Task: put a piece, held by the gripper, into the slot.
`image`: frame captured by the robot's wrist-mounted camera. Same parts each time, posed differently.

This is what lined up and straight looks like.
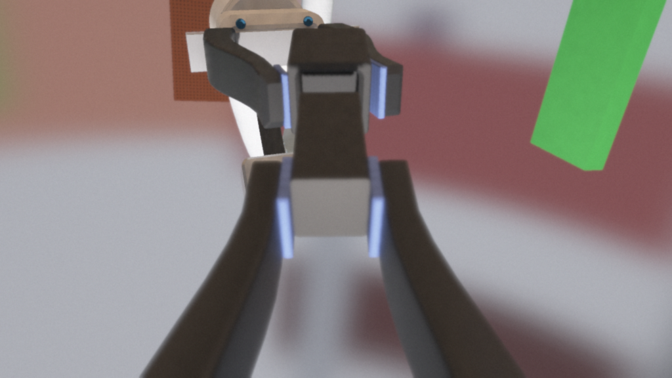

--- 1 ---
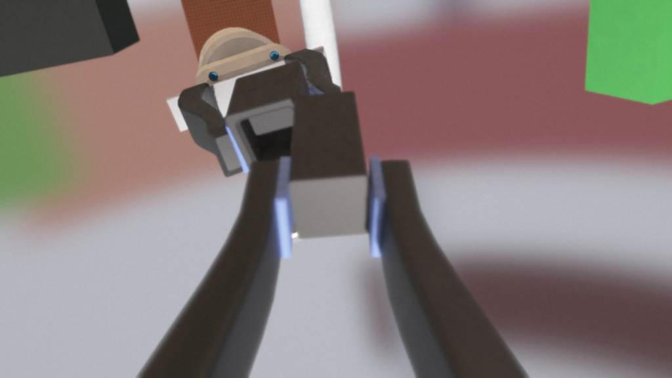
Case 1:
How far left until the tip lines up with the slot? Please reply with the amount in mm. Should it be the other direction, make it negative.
16.0
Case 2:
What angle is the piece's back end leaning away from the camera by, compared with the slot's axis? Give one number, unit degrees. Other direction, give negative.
0
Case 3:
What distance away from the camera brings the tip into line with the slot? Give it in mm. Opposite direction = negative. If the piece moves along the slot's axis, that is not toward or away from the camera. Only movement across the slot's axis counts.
14.7
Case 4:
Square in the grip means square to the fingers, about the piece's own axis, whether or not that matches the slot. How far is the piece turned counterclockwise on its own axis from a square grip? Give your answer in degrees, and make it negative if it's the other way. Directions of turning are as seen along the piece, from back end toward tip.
4
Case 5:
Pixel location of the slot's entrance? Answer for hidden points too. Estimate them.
[274, 139]

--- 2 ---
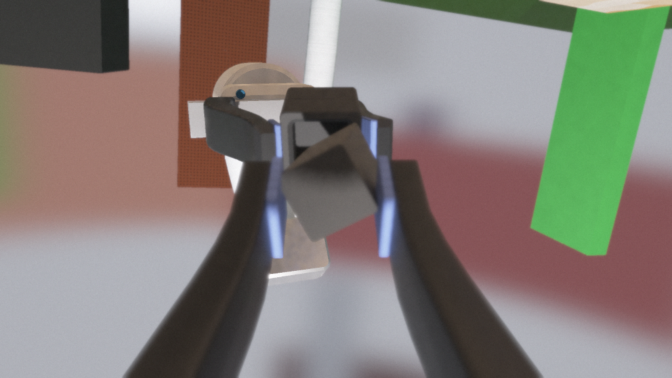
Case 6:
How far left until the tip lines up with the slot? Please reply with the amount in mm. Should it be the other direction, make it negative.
7.1
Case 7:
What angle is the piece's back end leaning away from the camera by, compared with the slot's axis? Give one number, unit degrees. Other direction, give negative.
-13
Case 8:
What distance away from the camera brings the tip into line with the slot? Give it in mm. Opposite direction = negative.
-0.4
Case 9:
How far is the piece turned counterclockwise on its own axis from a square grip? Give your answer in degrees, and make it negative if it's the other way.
29
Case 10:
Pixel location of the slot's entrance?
[321, 150]

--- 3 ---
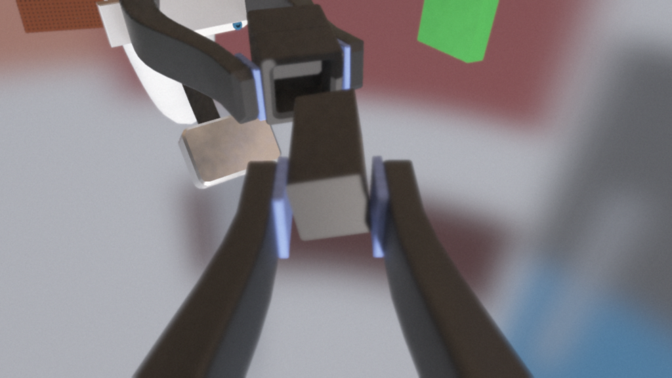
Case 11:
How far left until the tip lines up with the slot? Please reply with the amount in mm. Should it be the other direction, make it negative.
4.1
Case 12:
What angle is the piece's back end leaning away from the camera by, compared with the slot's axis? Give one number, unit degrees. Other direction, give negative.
-15
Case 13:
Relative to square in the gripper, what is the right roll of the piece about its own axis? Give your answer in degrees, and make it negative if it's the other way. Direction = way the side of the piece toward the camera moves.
-10
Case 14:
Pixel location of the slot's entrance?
[304, 90]

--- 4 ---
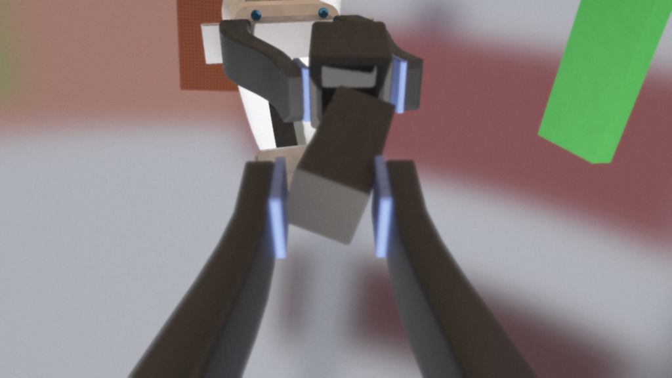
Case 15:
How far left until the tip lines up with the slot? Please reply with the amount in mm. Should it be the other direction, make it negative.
2.3
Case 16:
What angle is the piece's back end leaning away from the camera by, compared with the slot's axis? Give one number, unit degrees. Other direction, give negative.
-2
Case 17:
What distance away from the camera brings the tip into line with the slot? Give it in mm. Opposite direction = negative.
-1.2
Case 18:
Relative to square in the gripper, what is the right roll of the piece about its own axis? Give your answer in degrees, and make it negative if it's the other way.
15
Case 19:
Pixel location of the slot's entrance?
[350, 95]

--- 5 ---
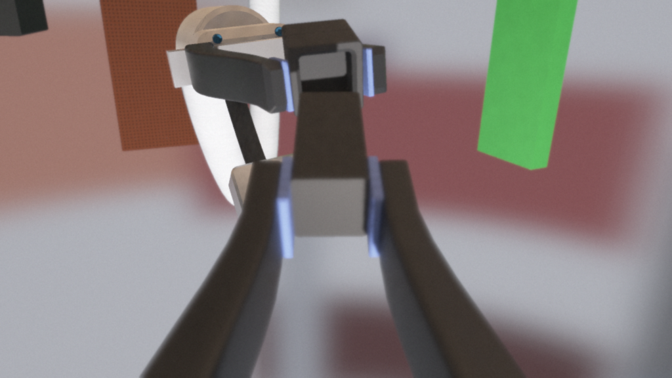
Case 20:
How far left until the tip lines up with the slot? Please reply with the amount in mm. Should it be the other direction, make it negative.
-3.6
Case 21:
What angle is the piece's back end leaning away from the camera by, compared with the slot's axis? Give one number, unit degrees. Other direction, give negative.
1
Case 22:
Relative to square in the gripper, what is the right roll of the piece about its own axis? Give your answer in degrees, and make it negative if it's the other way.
0
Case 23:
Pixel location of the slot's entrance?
[327, 80]

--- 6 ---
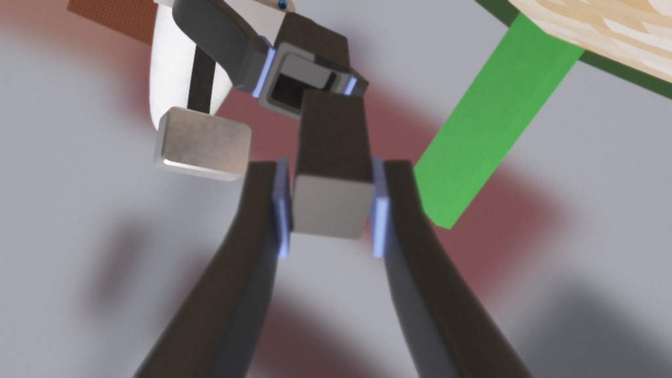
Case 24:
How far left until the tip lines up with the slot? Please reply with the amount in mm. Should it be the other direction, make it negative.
8.5
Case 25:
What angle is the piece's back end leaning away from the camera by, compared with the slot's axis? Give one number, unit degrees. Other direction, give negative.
-1
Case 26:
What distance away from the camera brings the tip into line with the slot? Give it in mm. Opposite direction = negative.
3.4
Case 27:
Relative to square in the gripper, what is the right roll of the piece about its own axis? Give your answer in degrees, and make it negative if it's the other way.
10
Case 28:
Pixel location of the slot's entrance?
[303, 88]

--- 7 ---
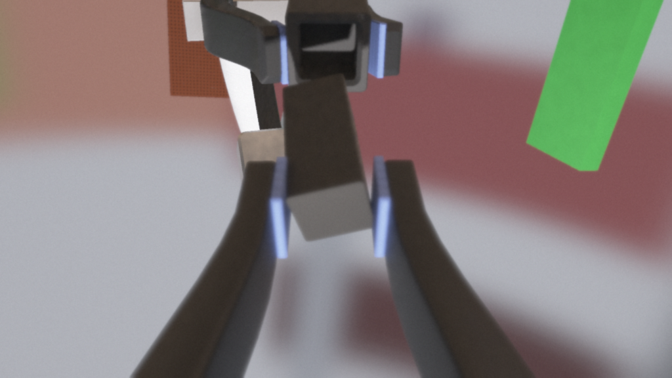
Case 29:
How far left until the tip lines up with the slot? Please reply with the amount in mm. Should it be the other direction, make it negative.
-2.3
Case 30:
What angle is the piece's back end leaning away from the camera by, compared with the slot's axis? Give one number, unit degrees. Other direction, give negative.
9
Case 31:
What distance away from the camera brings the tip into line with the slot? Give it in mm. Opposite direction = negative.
-7.1
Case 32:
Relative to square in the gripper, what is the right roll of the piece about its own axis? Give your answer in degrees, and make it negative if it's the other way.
-13
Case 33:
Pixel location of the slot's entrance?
[328, 54]
